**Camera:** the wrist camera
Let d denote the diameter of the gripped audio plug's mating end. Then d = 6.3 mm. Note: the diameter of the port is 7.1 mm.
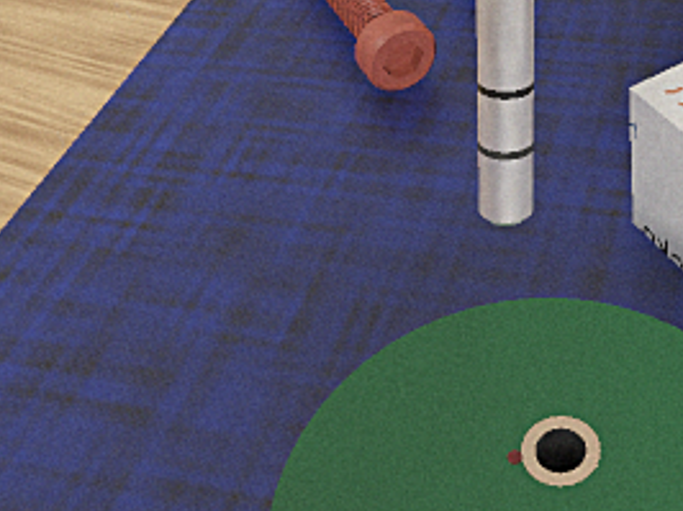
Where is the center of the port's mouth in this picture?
(560, 450)

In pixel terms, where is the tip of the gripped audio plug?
(505, 215)

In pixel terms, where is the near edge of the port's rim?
(563, 473)

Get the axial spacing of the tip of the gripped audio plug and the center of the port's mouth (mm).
44 mm

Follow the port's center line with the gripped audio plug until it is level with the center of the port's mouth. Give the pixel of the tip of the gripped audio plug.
(529, 451)

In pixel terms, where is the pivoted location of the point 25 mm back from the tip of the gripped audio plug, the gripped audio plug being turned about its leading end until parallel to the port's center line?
(488, 44)

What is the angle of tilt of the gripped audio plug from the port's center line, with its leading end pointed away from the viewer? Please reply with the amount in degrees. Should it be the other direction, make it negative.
-13

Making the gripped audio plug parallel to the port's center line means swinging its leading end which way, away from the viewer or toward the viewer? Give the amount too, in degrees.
Away, 13 degrees

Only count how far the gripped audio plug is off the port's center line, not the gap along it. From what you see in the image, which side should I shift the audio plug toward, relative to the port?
The right

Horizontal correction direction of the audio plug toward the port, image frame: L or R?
R

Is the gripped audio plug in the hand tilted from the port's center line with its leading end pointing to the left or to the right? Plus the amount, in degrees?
Left, 5 degrees

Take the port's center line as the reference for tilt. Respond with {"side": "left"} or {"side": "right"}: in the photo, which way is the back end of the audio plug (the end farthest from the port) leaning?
{"side": "right"}

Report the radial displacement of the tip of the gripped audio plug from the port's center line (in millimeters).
4 mm
